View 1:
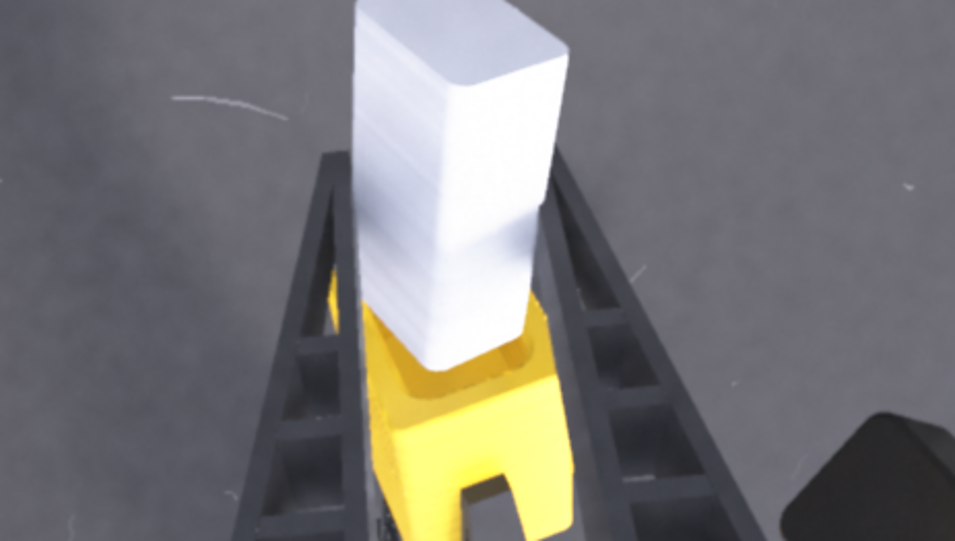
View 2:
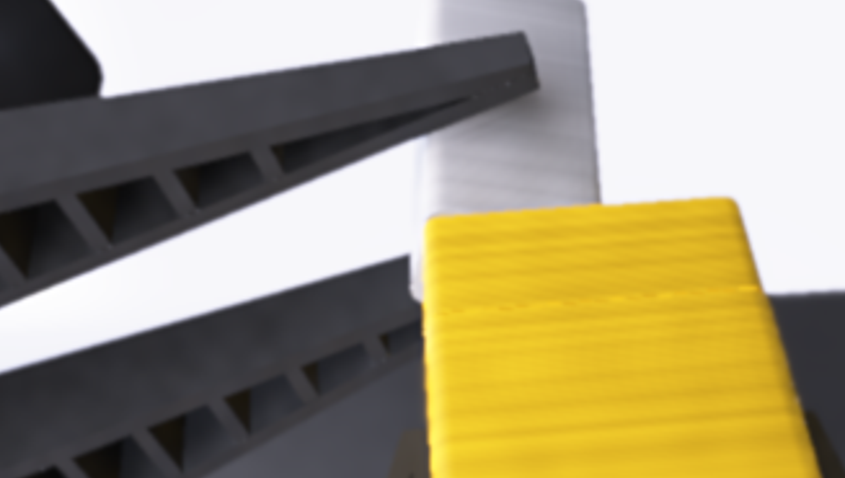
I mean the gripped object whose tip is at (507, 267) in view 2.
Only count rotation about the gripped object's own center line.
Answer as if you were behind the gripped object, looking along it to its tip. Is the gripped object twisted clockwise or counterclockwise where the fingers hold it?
counterclockwise

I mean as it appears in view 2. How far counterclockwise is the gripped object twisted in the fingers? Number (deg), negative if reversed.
-30

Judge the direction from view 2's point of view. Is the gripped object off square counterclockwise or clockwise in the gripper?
clockwise
